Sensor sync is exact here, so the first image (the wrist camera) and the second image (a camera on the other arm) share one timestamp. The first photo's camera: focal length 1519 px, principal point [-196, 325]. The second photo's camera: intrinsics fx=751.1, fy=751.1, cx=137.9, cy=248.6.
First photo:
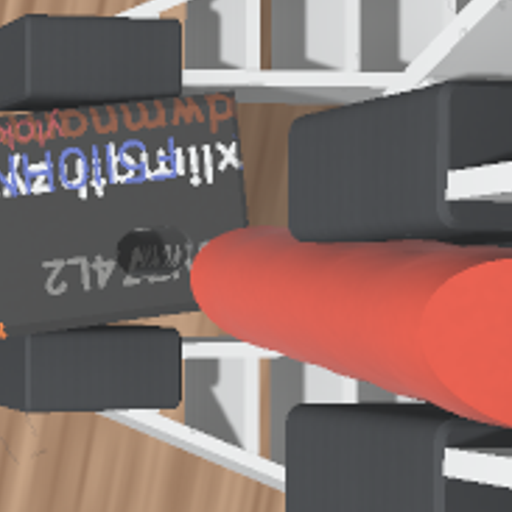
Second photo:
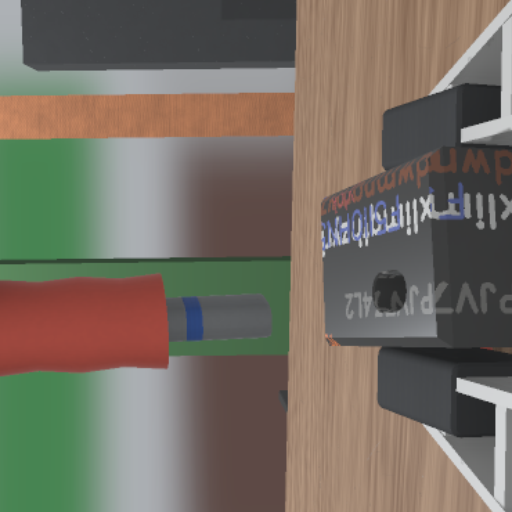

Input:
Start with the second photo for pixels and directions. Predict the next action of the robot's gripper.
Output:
Swing the gripped component's back end 3 deg toward the top of the picture and 8 deg toward the viewer, pivoting on its tip. Turn it 21 deg anticlockwise, as seen from its back end. Move the gripped component 3.1 mm toward the top of the picture and 1.2 mm away from the viewer. Then push it straight in.
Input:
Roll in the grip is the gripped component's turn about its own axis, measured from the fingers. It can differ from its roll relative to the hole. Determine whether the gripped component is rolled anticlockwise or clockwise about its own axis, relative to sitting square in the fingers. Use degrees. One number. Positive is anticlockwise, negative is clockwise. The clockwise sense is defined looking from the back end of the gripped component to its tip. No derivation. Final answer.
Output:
-14
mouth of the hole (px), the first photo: [154, 251]
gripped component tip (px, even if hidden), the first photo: [237, 280]
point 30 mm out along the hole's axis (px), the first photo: [283, 248]
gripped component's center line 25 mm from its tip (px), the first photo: [331, 300]
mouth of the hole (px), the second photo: [388, 291]
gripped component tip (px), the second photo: [265, 315]
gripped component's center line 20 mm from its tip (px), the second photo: [109, 322]
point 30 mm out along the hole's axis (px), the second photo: [170, 289]
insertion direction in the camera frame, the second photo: [0.98, 0.02, 0.18]
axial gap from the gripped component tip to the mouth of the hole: 17.8 mm
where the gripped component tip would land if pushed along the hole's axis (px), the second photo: [393, 315]
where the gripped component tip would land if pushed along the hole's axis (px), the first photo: [166, 279]
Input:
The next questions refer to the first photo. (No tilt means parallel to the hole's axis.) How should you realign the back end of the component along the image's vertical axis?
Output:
Tilt it up
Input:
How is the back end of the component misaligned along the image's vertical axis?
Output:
Tilted down
